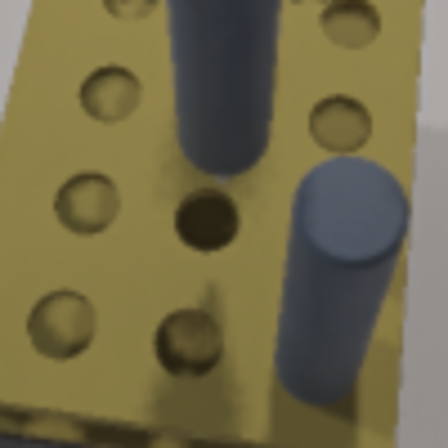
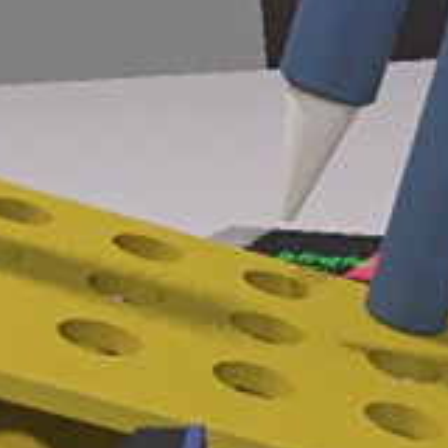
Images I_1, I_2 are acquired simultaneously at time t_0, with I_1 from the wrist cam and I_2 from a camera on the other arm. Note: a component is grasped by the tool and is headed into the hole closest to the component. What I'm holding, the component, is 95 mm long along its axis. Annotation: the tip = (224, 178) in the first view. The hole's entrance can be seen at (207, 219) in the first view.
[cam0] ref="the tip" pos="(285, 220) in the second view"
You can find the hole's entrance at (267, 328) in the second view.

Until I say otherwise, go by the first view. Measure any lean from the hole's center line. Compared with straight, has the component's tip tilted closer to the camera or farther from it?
Farther from the camera.
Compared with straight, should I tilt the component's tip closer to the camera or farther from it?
Closer to the camera.
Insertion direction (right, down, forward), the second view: [-0.28, 0.87, 0.40]
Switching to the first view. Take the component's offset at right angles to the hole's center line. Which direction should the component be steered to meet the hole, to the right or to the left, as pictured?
It should be steered to the left.
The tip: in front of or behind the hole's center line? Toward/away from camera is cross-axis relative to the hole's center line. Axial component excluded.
Behind
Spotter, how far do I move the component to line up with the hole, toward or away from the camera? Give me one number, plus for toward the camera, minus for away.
+1 mm
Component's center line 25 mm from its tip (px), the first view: (224, 124)
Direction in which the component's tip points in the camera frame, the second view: [-0.32, 0.86, 0.39]
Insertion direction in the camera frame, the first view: [0.00, 0.56, 0.83]
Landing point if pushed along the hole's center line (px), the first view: (224, 213)
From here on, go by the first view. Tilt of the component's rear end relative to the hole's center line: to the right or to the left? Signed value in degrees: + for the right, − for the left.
0
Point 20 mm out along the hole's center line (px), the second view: (299, 210)
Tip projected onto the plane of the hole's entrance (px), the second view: (258, 319)
